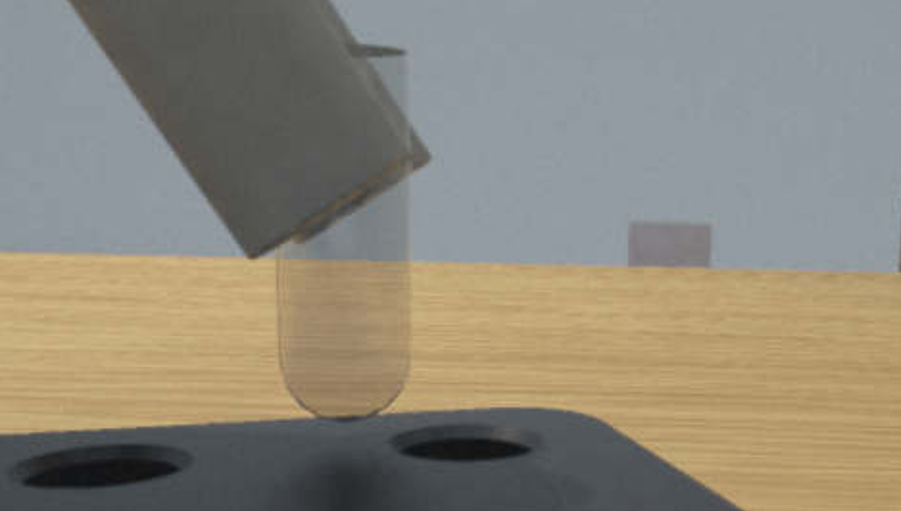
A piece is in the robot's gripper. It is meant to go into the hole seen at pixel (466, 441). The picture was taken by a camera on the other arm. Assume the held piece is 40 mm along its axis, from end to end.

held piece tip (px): (346, 419)
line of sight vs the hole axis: 76°
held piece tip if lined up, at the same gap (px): (466, 420)

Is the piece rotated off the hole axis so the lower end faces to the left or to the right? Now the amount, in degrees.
0°
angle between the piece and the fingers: 33°
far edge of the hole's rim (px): (463, 426)
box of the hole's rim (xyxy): [399, 426, 532, 458]
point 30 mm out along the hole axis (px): (466, 174)
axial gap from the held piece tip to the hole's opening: 2 mm

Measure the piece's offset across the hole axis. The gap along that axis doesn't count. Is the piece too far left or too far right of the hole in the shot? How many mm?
Left, 13 mm

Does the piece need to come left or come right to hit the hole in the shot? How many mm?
Right, 13 mm
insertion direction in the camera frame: [-0.02, 0.99, 0.17]
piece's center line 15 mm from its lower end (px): (344, 286)
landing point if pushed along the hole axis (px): (347, 440)
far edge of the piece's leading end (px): (347, 416)
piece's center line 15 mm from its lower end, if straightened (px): (344, 286)
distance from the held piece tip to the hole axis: 13 mm
